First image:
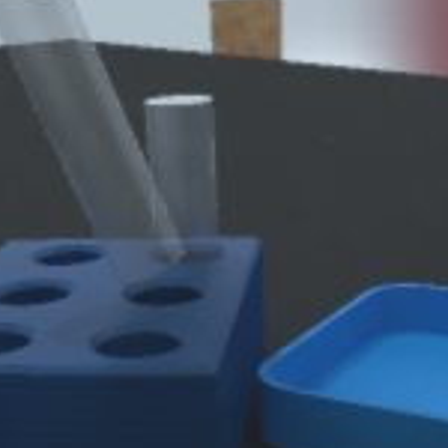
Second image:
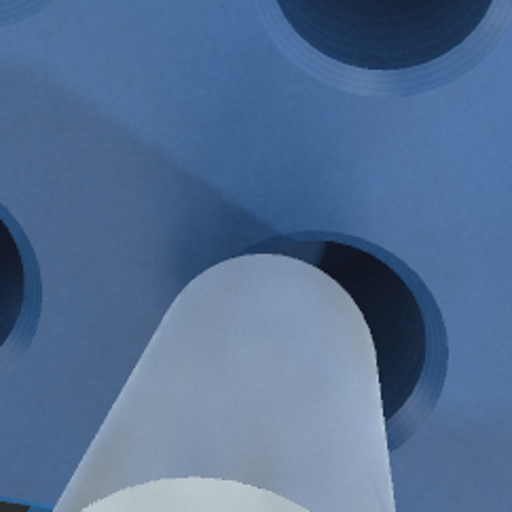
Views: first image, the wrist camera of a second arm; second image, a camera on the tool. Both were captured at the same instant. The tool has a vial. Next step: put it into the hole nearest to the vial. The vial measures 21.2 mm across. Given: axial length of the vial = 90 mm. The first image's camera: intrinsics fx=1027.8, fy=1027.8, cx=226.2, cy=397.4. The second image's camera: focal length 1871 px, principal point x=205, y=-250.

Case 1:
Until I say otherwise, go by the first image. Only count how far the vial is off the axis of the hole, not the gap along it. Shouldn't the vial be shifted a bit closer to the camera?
No
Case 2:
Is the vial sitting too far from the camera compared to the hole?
No
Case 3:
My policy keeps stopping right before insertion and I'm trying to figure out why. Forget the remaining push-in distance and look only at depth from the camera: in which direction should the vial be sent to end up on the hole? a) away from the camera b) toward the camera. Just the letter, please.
a
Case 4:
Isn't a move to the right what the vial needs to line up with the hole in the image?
Yes
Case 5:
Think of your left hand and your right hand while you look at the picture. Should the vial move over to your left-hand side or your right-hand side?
It should move over to the right-hand side.
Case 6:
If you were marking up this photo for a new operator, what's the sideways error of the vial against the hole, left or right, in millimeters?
Left, 3.6 mm
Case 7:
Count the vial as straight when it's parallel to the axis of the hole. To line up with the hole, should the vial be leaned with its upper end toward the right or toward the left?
Its upper end should be leaned toward the right.
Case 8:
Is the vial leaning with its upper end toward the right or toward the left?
Its upper end is leaning toward the left.
